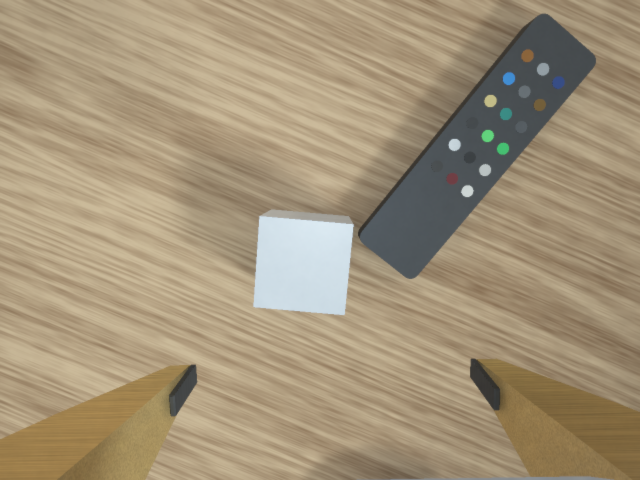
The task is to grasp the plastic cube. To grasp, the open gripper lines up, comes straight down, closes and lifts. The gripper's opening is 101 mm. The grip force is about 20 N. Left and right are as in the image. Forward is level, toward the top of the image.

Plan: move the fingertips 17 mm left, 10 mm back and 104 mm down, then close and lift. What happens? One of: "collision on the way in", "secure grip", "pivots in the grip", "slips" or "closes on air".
slips
